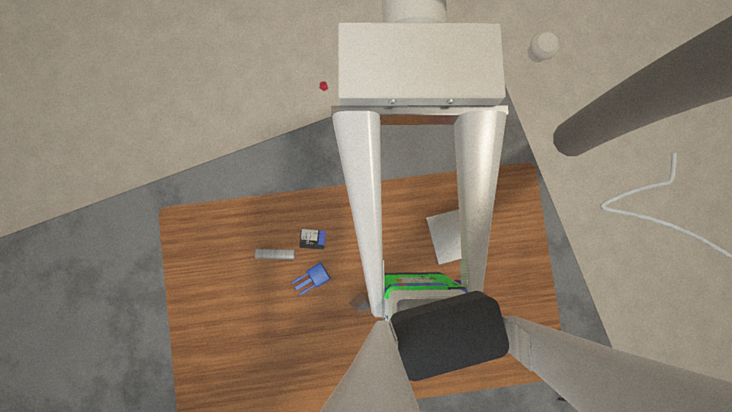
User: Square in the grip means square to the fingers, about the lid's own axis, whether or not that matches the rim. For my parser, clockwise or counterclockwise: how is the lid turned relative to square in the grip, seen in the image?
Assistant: counterclockwise

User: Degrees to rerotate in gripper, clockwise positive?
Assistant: +13°

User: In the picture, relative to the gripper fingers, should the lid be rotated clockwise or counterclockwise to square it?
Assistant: It should be rotated clockwise.

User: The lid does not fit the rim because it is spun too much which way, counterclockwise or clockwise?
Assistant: counterclockwise

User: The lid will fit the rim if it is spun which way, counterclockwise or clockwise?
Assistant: clockwise
